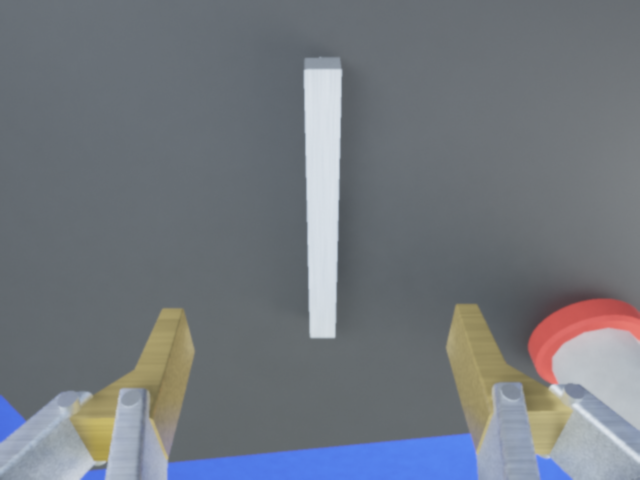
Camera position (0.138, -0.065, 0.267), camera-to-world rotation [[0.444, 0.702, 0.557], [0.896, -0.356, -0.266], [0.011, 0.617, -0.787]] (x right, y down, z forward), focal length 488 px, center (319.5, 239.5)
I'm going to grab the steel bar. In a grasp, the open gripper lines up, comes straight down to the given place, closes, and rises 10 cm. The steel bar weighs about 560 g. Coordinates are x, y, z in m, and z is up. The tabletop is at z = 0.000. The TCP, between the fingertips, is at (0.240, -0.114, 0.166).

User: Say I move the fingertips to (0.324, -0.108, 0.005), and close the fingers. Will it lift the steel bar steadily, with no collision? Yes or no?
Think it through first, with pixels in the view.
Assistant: Open fingertips: (320, 217) and (442, 215)
Their height above the table: 0.005 m
Way in: a finger hits the steel bar at (320, 241).
Answer: No
